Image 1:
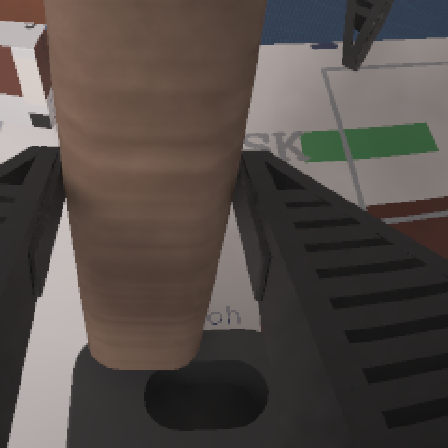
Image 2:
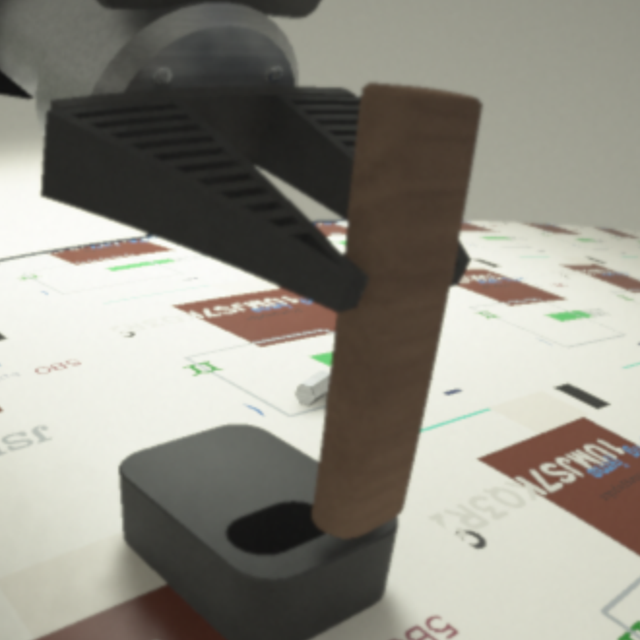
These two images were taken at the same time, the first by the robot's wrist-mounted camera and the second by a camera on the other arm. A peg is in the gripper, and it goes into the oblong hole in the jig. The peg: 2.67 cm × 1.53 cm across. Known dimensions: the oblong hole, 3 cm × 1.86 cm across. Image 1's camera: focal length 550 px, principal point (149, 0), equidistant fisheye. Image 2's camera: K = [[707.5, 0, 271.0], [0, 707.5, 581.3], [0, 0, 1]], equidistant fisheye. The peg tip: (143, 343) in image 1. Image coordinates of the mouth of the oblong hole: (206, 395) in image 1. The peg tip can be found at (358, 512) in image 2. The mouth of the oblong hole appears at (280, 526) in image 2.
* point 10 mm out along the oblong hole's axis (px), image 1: (208, 385)
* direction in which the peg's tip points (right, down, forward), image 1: [-0.02, 0.86, 0.51]
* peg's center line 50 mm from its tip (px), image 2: (389, 331)
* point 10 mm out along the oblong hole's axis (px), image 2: (282, 493)
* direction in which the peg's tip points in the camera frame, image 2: [-0.06, 0.72, 0.70]
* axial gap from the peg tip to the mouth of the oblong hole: 0.6 cm
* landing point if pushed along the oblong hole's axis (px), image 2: (355, 531)
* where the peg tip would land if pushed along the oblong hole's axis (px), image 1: (144, 350)
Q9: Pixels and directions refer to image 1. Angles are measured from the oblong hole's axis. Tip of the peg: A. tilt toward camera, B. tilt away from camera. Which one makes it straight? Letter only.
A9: B
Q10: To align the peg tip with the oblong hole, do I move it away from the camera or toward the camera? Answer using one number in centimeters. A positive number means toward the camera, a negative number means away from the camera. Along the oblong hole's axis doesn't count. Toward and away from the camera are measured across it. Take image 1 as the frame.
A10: +1.3
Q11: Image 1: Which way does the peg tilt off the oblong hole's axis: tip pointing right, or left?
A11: left
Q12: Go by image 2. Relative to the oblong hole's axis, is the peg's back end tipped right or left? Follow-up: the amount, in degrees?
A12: right, 1 deg
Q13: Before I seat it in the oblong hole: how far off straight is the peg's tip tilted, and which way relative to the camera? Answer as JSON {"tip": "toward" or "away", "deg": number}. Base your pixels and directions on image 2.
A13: {"tip": "away", "deg": 6}
